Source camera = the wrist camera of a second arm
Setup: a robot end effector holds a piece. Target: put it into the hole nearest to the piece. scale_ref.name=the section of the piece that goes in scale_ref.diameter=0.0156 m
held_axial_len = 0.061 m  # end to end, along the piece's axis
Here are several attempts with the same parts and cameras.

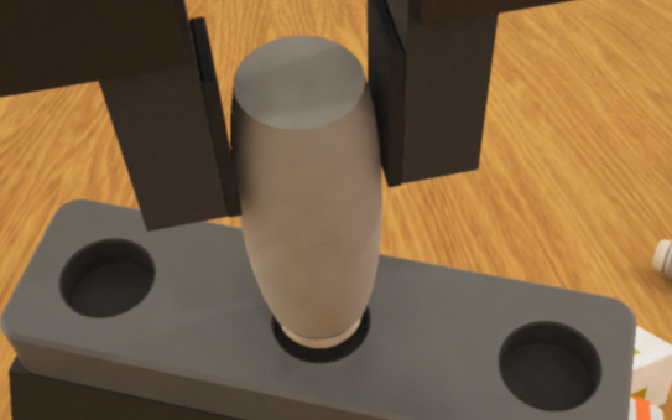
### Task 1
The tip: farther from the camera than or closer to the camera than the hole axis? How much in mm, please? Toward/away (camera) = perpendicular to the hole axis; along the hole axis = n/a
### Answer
0.0 mm
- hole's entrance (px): [320, 319]

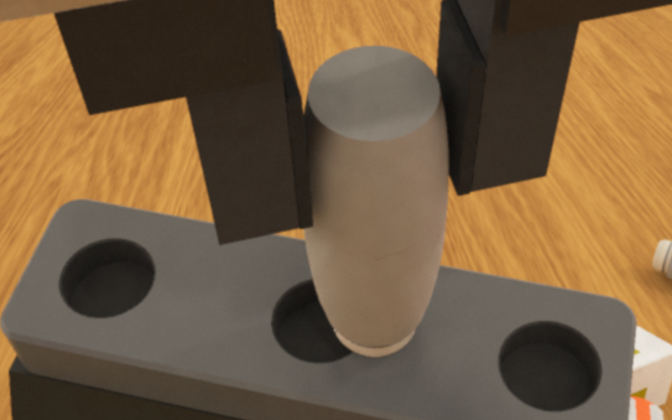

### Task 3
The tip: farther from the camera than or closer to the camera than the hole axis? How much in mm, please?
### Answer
closer, 1.9 mm
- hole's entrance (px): [320, 319]

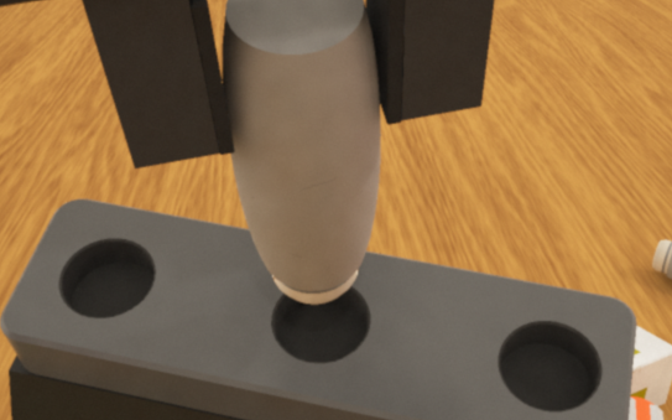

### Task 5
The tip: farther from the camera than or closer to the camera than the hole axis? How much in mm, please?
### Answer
farther, 3.2 mm
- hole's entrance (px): [320, 319]
